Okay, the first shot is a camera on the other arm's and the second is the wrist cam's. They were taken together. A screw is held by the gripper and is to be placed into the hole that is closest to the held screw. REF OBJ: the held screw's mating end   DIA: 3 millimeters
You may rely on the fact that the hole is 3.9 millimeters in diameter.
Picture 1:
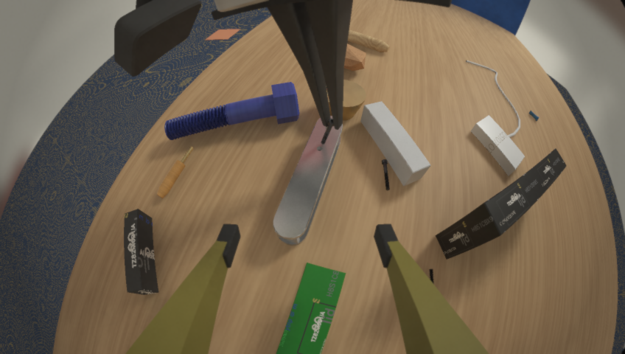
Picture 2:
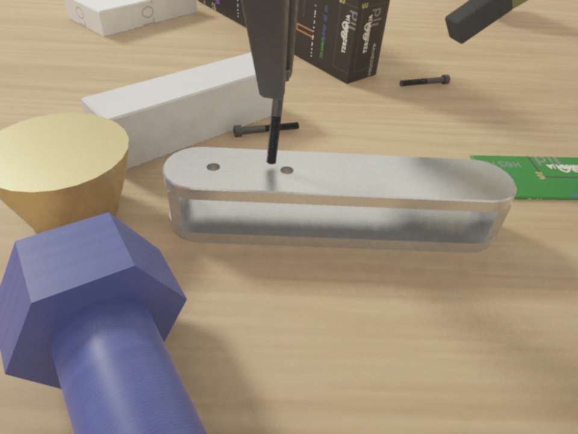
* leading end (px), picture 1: [322, 142]
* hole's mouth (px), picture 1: [319, 148]
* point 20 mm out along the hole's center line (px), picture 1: [320, 129]
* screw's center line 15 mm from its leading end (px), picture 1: [328, 130]
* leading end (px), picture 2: [271, 162]
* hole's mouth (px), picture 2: [286, 170]
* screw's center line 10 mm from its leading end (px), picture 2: [274, 128]
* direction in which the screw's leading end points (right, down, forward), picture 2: [-0.12, 0.87, 0.48]
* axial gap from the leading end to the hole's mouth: 2 mm
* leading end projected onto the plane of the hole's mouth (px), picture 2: [270, 167]
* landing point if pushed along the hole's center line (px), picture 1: [322, 144]
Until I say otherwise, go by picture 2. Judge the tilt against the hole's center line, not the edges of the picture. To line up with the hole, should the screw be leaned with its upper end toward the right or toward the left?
Its upper end should be leaned toward the left.
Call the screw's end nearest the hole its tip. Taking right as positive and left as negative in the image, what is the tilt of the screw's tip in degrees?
-4°
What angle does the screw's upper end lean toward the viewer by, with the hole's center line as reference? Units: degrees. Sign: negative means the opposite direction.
-13
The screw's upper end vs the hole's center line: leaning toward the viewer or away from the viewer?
away
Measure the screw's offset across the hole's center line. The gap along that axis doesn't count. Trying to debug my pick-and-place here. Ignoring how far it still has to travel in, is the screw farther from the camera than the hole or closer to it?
Farther
